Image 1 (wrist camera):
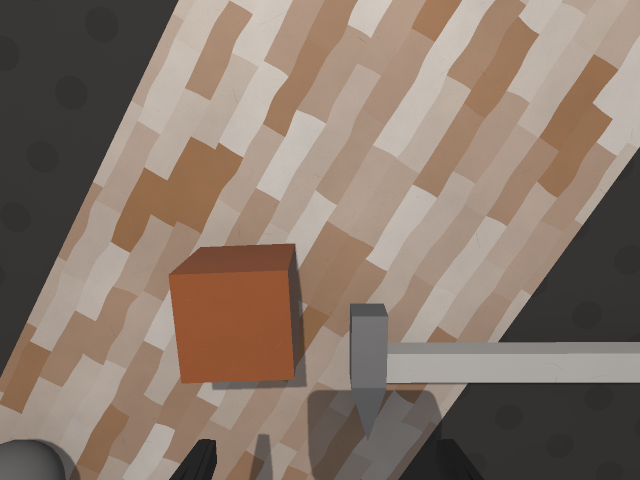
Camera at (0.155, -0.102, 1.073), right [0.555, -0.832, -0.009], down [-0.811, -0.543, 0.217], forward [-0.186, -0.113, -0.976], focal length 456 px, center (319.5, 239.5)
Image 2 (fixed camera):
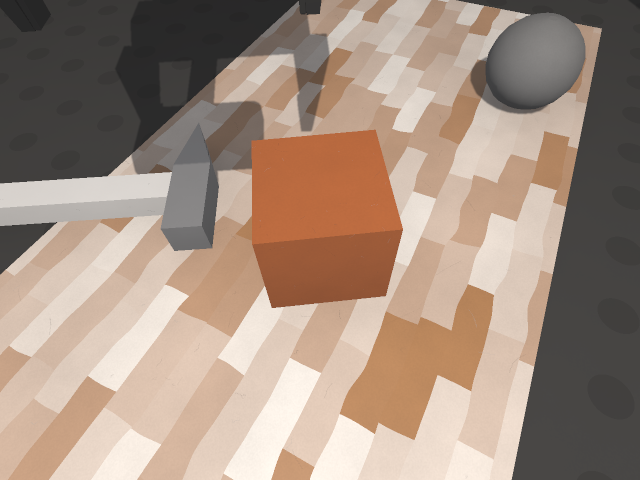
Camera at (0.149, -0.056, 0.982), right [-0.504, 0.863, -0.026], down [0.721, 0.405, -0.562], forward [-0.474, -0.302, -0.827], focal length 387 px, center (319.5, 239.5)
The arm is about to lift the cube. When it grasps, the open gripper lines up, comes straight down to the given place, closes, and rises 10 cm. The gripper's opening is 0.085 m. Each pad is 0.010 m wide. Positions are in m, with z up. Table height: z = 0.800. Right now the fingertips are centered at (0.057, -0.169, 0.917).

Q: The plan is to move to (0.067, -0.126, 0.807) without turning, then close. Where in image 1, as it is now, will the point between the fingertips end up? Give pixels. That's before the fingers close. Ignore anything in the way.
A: (276, 284)

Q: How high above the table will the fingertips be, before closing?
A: 0.007 m

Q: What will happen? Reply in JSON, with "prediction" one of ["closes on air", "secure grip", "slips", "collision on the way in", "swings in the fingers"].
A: {"prediction": "collision on the way in"}
